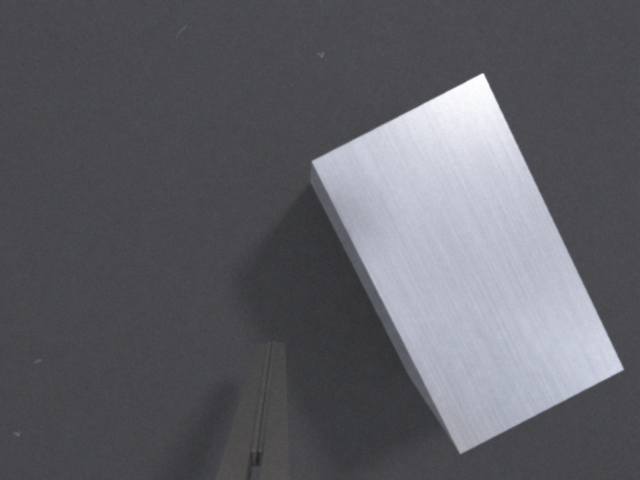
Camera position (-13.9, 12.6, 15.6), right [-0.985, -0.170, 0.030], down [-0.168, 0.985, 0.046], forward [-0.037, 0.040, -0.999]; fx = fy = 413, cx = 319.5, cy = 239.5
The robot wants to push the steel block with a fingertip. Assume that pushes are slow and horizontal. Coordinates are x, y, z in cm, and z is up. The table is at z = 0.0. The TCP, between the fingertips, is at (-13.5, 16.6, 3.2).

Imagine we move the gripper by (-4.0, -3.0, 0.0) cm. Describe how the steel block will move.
It slides along with almost no turn.

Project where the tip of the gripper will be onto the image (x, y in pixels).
(418, 272)

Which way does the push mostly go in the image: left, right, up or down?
right

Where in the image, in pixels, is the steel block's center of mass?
(438, 258)

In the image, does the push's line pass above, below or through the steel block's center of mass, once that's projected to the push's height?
Through it

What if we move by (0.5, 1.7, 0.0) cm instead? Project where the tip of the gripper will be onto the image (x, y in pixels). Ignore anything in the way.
(246, 399)

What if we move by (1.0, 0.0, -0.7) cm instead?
(244, 336)
